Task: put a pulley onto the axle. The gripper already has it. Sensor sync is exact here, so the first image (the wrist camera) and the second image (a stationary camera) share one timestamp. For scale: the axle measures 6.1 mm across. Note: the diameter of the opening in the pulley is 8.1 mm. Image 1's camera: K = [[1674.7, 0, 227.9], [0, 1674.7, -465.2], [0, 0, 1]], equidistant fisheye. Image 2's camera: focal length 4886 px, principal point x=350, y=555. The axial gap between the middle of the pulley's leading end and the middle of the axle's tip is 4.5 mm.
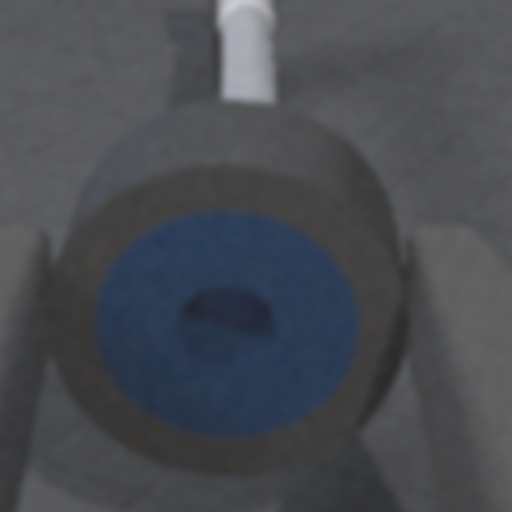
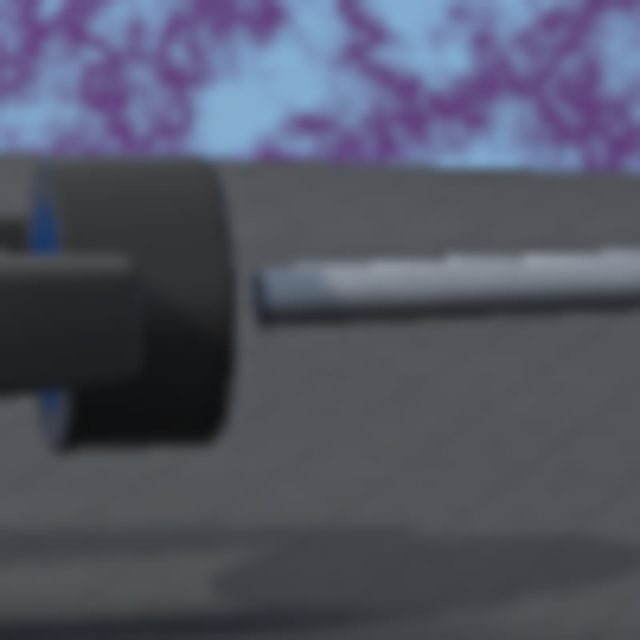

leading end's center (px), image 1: x=234, y=246
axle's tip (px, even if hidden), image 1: x=253, y=224
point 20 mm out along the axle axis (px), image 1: x=257, y=318
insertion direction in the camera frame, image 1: [0.00, 0.00, 1.00]
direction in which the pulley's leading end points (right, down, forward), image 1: [0.04, 0.00, 1.00]
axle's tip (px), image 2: x=259, y=298
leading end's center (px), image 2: x=211, y=300
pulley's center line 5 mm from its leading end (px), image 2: x=162, y=301
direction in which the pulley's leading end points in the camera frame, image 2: [0.98, -0.05, 0.20]
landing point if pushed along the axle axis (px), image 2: x=255, y=298
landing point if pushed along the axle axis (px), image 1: x=234, y=226
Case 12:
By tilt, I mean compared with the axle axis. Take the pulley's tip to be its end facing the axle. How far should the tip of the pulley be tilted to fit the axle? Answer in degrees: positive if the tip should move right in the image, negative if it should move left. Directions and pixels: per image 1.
-2°
